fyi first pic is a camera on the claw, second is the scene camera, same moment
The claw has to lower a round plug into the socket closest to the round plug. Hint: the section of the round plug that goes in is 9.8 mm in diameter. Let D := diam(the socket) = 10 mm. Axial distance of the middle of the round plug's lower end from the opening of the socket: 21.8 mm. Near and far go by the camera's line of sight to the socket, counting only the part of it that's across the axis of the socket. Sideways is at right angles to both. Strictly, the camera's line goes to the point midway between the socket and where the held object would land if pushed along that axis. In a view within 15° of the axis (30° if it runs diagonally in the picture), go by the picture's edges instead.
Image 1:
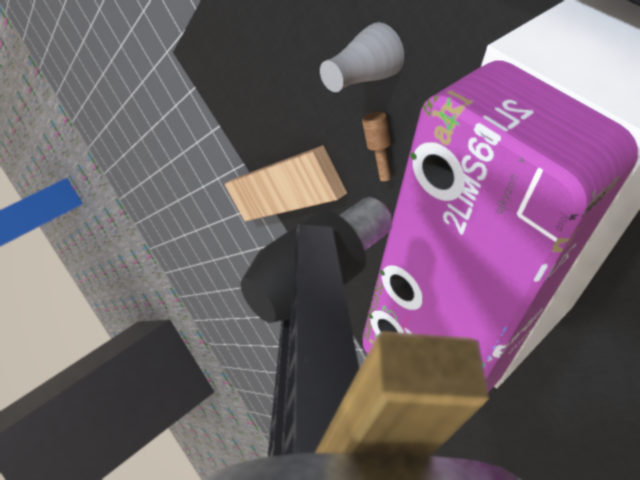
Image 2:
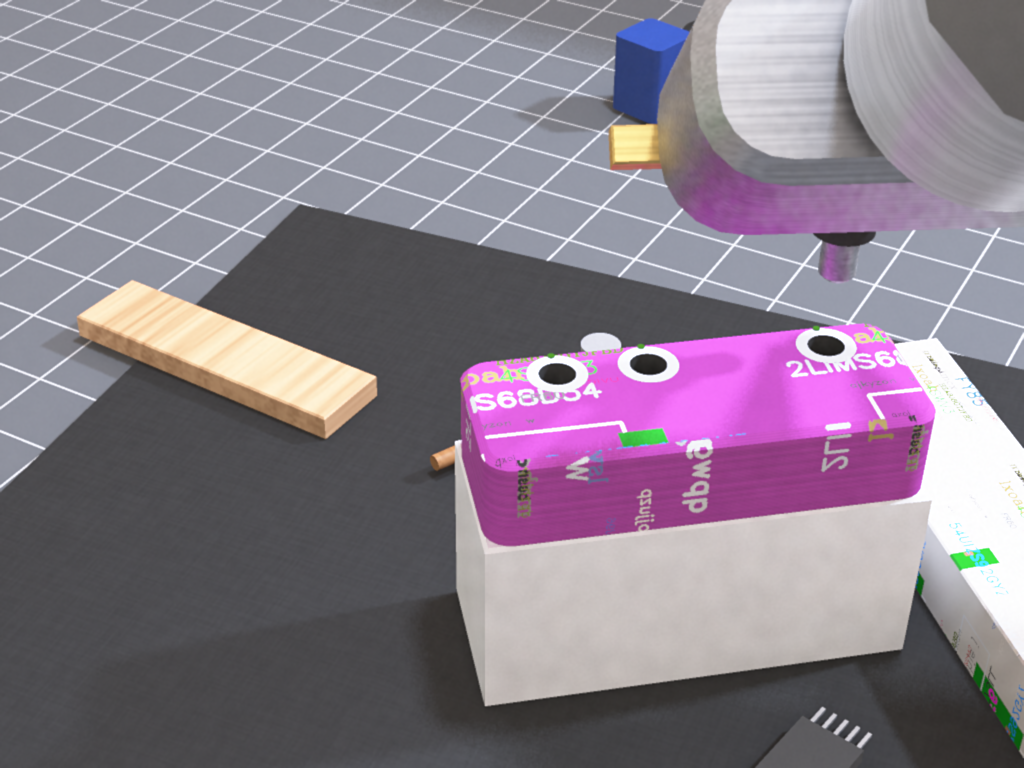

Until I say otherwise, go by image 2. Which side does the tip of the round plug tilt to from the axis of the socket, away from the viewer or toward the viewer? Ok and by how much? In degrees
0°
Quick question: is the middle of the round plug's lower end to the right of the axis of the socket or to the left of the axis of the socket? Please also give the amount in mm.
0.0 mm
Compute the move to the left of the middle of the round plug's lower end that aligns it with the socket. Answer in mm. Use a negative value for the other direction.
0.0
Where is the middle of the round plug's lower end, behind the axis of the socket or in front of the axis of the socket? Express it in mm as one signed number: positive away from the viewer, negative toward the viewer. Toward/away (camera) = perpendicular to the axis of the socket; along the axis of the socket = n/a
0.1
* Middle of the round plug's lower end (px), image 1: x=380, y=212
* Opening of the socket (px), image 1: x=437, y=172
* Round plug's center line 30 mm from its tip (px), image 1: x=285, y=281
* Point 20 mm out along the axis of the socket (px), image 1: x=385, y=209
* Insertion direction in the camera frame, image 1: [0.71, -0.49, 0.51]
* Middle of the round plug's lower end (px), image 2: x=836, y=276
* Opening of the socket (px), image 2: x=826, y=345
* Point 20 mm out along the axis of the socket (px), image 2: x=835, y=282
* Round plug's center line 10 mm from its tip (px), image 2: x=841, y=243
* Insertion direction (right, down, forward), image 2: [-0.01, 0.81, 0.59]
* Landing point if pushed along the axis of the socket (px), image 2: x=826, y=345
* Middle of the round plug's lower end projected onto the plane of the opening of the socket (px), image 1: x=437, y=171
